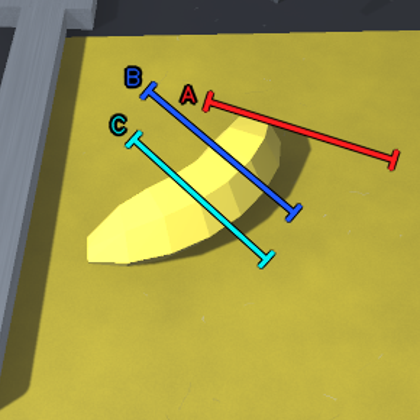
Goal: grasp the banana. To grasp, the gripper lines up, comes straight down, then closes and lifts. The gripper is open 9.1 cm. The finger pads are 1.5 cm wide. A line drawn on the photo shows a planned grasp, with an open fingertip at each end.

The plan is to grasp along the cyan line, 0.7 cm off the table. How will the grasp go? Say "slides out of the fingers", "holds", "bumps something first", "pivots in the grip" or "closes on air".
holds
